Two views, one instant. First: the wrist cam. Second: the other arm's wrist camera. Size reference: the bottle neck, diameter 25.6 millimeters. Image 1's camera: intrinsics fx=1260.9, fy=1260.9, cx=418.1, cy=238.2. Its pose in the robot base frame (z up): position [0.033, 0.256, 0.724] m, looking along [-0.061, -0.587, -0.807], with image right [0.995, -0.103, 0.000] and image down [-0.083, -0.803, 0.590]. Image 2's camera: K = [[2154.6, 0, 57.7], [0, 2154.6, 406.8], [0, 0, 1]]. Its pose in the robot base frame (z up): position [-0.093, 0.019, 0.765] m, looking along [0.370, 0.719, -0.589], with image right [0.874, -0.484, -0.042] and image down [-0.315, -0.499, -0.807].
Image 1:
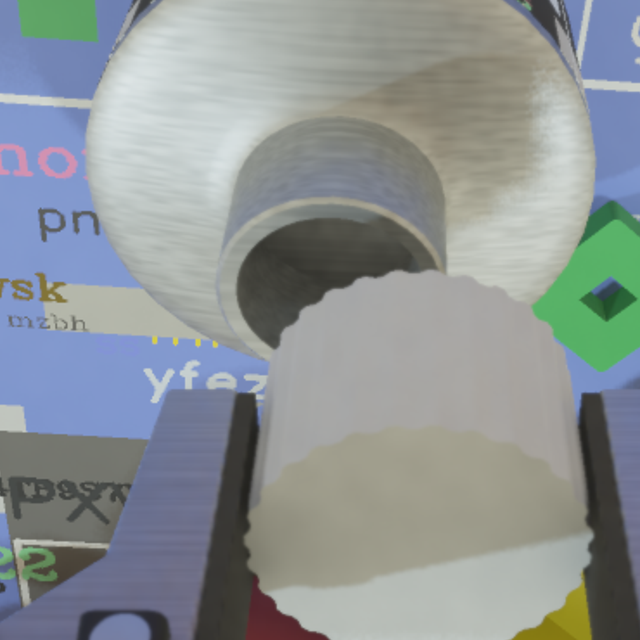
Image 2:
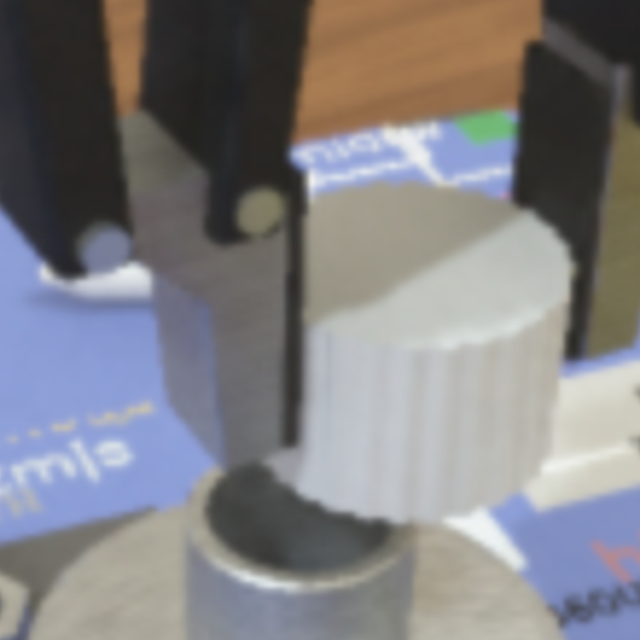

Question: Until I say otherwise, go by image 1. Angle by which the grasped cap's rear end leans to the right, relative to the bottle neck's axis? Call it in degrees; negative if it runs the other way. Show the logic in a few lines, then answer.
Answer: Leading end at [418, 389]
20 mm back along its center line: [418, 538]
If it were straight, that would be at [418, 538]
The difference has a component of 0.0 px to the right
At about 10.83 px/mm, that's 0.0 / 10.83 = 0.0 mm
Its rear end leans asin(0.0 / 20) = 0° that way
Answer: 0
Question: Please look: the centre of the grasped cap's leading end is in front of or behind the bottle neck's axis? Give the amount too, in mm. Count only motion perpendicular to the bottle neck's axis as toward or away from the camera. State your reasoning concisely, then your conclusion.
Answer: Image 1: leading end at [418, 389], bottle neck at [331, 295]
Image 2: leading end at [400, 428], bottle neck at [300, 510]
Let g be the gap along the axis, d the offset away from image 1's camera, and s the offset to the right in image 1
s ≈ 9.8 mm
In image 1 it looks 9.1 mm out along the axis: 0.63 g + 0.78 d - 0.04 s = 9.1
In image 2 it looks 9.1 mm out along the axis: 0.78 g - 0.56 d + 0.28 s = 9.1
Solving: g = 10.7 mm, d = 3.5 mm
Answer: Behind, 3.5 mm
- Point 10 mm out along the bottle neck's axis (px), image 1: [326, 355]
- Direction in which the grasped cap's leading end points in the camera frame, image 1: [0.00, -0.59, 0.81]
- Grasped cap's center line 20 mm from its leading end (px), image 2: [410, 270]
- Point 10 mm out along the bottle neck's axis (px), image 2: [302, 437]
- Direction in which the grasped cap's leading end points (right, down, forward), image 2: [0.04, 0.81, 0.59]
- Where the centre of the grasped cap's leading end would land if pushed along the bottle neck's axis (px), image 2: [395, 507]
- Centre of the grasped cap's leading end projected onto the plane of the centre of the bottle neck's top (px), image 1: [418, 323]
